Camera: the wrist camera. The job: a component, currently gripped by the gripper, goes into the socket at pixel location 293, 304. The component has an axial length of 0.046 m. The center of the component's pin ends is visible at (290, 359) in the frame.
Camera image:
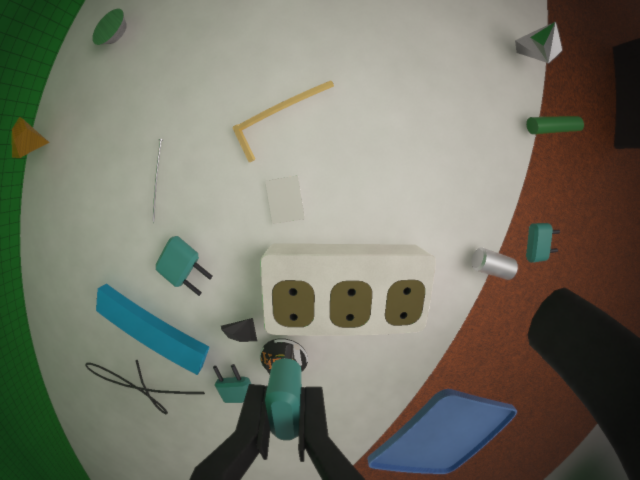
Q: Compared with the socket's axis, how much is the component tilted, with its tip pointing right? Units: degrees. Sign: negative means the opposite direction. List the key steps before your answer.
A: Tip at (290, 359)
30 mm back along its center line: (286, 398)
If it were straight, that would be at (285, 396)
The difference has a component of 1.1 px right
At about 2.09 px/mm, that's 1.1 / 2.09 = 0.5 mm
Its back end leans asin(0.5 / 30) = 1° that way, so its tip points left
Answer: -1
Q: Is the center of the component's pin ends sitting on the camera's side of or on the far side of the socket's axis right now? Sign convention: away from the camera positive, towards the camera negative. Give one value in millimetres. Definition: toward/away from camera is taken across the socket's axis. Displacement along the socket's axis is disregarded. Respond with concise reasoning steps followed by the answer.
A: Tip at (290, 359), socket at (293, 304)
Gap along the axis ≈ 38.6 mm
Pushed straight in, it lands at (295, 326)
Its miss has a component of 21.0 px away from the camera
Scale that way ≈ 1.26 px/mm
Offset = 21.0 / 1.26 = 16.7 mm
Answer: 16.7
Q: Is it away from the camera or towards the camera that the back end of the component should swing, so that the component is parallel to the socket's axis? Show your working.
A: If it were straight, the component would be seen about 38° from end-on
It's seen about 41° from end-on
Its back end leans 41 - 38 = 3° away from the camera, so its tip points towards the camera
Answer: Towards
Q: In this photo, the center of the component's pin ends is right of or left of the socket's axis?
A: Right
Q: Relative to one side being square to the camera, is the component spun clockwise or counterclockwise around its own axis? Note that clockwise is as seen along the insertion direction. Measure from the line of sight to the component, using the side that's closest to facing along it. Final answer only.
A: Counterclockwise
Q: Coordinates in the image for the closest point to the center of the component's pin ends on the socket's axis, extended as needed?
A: (287, 335)
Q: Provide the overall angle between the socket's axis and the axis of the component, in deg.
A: 3 deg
